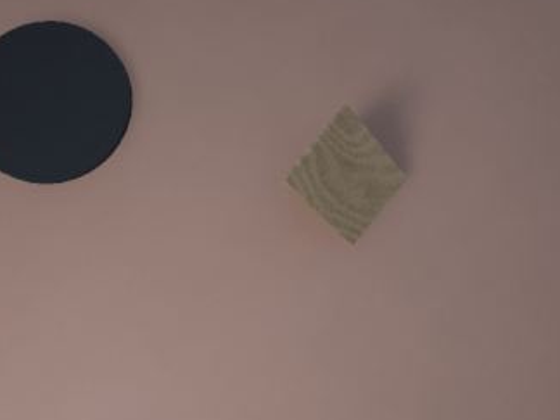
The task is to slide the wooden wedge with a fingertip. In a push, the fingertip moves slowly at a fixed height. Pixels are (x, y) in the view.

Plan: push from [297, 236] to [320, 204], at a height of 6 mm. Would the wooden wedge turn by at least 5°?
No

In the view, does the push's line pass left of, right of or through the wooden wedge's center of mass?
Through it

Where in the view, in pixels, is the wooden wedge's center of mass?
[339, 173]

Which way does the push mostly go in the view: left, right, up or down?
up
